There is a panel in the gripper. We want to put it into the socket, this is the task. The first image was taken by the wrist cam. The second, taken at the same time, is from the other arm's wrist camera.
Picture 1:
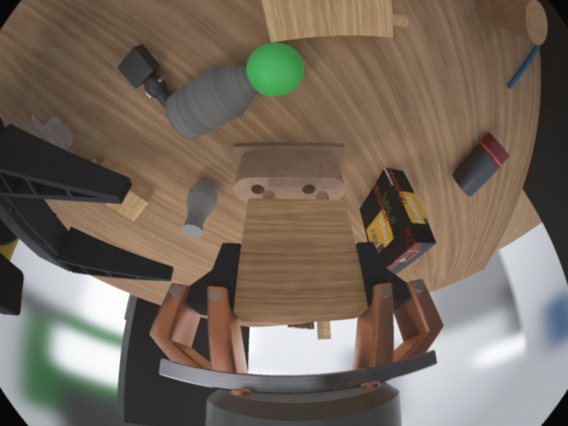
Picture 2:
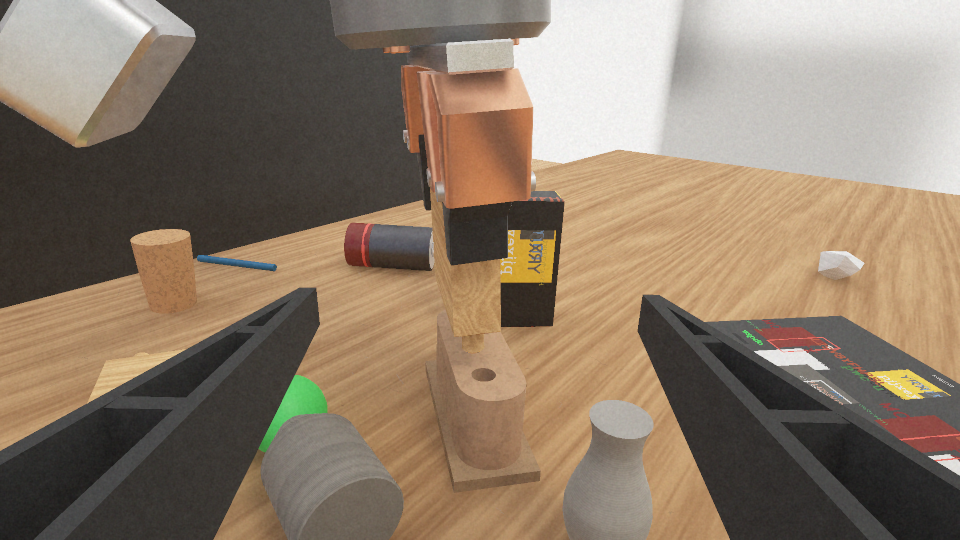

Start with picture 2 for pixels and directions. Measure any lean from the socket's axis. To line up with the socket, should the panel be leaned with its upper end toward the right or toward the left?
Its upper end should be leaned toward the right.
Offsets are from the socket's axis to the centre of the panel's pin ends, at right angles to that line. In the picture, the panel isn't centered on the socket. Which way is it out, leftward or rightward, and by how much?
Leftward, 3.1 mm
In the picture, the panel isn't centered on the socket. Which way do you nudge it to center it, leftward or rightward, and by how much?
Rightward, 3.1 mm
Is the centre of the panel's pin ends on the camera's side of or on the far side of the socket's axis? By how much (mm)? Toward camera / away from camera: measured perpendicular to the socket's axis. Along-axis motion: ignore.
Far side, 5.9 mm
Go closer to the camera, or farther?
Closer.
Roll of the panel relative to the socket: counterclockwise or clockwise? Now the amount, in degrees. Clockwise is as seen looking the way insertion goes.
Clockwise, 1°
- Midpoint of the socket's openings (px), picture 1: [283, 189]
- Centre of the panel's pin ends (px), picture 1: [295, 194]
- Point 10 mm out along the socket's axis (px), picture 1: [283, 203]
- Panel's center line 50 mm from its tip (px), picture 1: [299, 286]
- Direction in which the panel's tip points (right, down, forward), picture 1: [0.00, -0.74, 0.67]
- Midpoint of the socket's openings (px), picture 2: [474, 351]
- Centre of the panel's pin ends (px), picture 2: [465, 327]
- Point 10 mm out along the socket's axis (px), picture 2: [475, 325]
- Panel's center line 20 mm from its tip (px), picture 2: [463, 273]
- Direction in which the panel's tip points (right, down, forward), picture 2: [0.03, 0.93, 0.38]
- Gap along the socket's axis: 5.7 mm
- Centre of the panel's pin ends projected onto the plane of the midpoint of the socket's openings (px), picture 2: [465, 342]
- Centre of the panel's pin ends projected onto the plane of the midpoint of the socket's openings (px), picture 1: [295, 187]
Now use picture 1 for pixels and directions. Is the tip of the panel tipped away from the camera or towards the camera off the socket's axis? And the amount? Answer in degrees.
Away, 3°
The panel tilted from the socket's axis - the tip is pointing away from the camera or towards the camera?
Away
